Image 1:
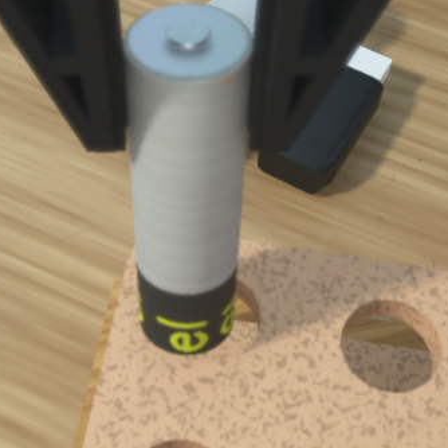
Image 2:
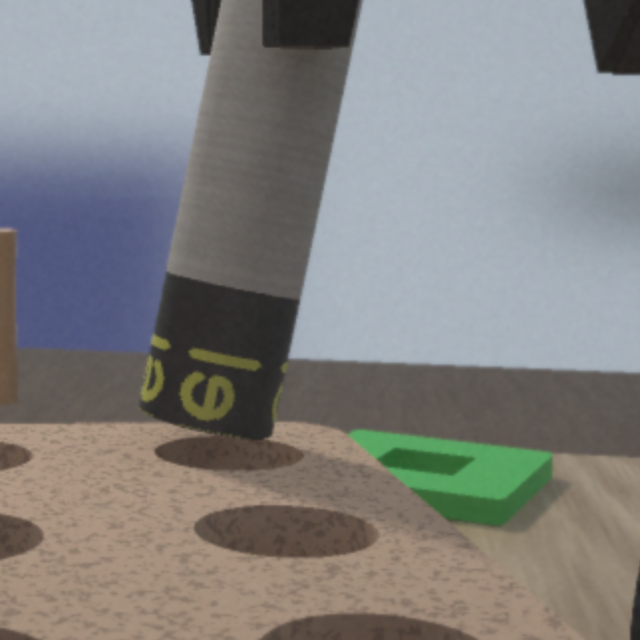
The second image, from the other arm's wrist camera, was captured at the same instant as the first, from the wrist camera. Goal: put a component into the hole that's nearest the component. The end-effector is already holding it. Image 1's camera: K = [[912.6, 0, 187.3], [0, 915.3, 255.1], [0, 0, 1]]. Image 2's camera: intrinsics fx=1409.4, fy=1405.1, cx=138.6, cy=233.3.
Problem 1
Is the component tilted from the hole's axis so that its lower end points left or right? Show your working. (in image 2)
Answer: Lower end at (204, 423)
30 mm back along its center line: (249, 204)
If it were straight, that would be at (208, 199)
The difference has a component of 41.8 px right
At about 7.57 px/mm, that's 41.8 / 7.57 = 5.5 mm
Its top leans asin(5.5 / 30) = 11° that way, so its lower end points left
Answer: left
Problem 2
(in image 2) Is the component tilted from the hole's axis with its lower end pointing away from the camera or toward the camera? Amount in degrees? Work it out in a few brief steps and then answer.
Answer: If it were straight, the component would be seen about 78° from end-on
It's seen about 82° from end-on
Its top leans 82 - 78 = 4° away from the camera, so its lower end points toward the camera
Answer: 4° toward
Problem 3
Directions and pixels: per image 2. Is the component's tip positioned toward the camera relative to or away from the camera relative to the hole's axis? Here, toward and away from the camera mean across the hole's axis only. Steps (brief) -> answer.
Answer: Image 2: lower end at (204, 423), hole at (228, 452)
Image 1: lower end at (186, 317), hole at (211, 316)
Let g be the gap along the axis, d the offset away from image 2's camera, and s the offset to the right in image 2
s ≈ -3.3 mm
In image 2 it looks 3.8 mm out along the axis: 0.97 g + 0.23 d = 3.8
In image 1 it looks -4.8 mm across the axis (right is positive): -0.96 d + 0.28 s = -4.8
Solving: g = 3.0 mm, d = 4.0 mm
Answer: away
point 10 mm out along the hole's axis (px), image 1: (212, 293)
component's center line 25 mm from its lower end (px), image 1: (187, 231)
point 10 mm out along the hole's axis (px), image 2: (230, 377)
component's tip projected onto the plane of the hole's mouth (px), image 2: (204, 445)
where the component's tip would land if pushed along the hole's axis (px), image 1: (186, 323)
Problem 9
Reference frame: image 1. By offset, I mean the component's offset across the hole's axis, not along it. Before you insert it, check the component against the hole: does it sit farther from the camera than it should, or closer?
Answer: Closer
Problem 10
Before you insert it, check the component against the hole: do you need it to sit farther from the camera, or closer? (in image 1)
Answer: Farther
